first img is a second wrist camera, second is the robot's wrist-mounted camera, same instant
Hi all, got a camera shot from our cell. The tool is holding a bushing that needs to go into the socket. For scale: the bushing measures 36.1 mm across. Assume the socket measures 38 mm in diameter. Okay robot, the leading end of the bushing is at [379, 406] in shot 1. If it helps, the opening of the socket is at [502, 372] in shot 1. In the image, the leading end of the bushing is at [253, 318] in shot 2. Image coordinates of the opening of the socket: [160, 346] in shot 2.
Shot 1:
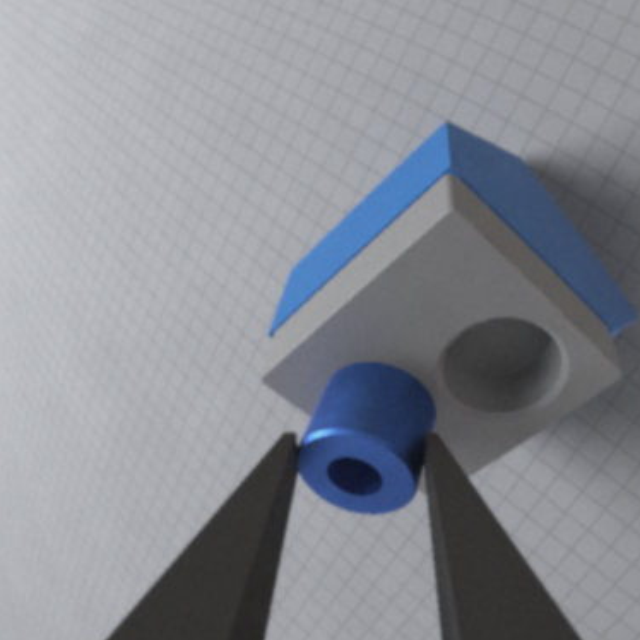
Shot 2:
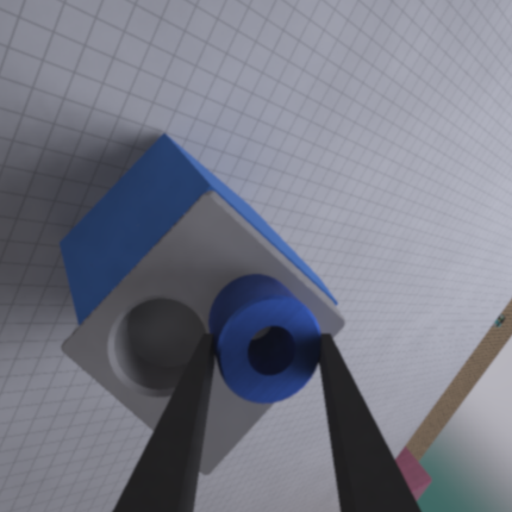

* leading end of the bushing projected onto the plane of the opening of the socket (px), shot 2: [253, 314]
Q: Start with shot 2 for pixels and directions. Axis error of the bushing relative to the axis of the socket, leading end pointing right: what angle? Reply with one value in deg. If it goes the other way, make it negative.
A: -9.4
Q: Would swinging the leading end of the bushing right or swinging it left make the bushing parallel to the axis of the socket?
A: right
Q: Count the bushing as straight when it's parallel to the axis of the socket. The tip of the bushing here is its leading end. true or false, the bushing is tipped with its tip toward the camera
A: false
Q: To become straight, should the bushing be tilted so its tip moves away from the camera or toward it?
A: It should be tilted so its tip moves toward the camera.
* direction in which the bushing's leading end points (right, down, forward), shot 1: [0.23, -0.54, 0.81]
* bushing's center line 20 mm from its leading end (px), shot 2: [264, 338]
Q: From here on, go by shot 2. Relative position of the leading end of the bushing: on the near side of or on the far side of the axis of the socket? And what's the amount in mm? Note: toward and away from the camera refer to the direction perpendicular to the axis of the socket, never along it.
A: near side, 19 mm
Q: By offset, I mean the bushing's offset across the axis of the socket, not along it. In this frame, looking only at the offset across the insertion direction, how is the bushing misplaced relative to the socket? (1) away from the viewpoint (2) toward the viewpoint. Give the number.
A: 2
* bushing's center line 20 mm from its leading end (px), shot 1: [363, 451]
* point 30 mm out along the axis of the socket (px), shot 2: [142, 385]
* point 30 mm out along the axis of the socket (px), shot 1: [511, 441]
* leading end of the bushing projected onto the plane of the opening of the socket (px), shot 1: [380, 397]
